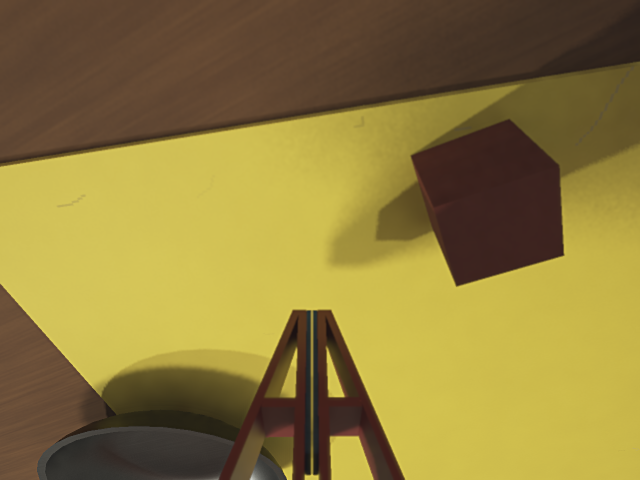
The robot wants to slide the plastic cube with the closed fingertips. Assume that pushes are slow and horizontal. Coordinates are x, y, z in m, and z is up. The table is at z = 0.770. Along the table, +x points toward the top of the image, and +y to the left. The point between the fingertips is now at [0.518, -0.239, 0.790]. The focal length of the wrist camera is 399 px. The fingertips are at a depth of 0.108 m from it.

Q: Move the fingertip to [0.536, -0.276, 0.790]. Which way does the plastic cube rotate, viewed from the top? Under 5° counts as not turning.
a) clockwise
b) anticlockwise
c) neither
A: b

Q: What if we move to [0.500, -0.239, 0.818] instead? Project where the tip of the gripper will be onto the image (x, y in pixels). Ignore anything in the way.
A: [312, 460]

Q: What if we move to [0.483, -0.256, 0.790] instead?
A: [368, 393]
